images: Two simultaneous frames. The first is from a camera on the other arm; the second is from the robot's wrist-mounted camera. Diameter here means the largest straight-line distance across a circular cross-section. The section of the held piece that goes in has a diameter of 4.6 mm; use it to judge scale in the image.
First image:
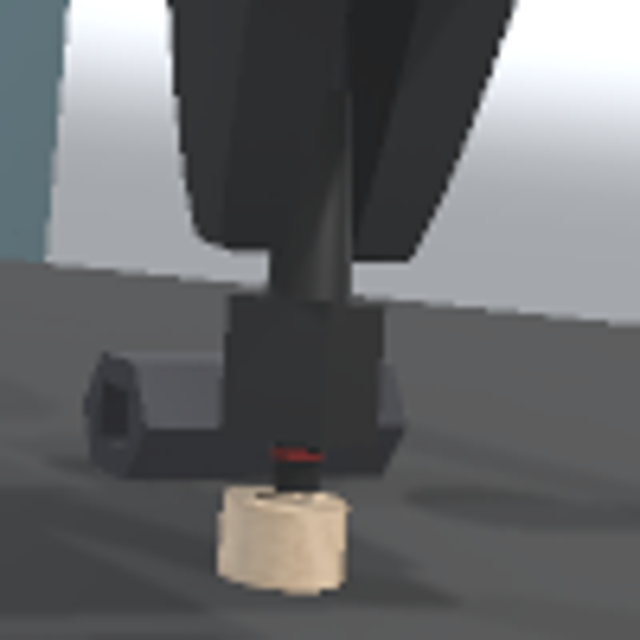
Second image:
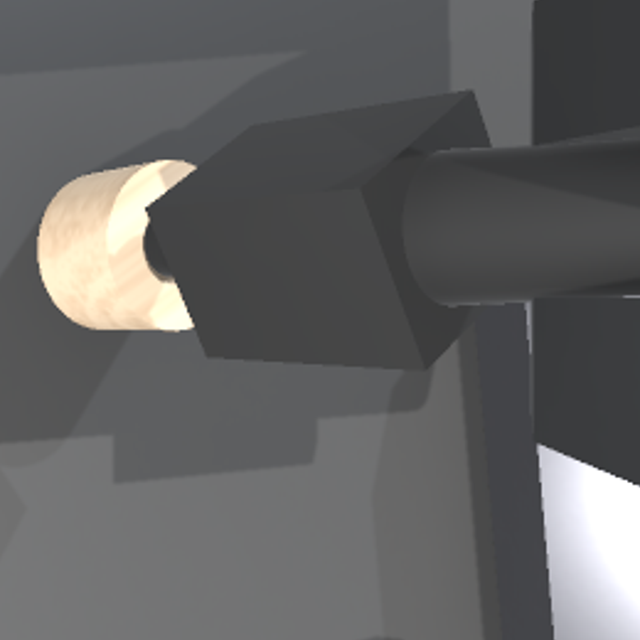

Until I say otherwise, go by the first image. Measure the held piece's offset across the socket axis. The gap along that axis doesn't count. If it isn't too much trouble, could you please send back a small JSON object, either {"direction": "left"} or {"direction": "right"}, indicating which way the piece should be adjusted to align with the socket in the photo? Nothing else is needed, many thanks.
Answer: {"direction": "left"}
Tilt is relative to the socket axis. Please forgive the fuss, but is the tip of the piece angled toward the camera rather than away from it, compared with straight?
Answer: Yes
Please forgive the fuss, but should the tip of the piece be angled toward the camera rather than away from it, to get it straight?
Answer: No
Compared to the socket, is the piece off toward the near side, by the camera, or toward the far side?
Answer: Toward the near side, 2 mm.
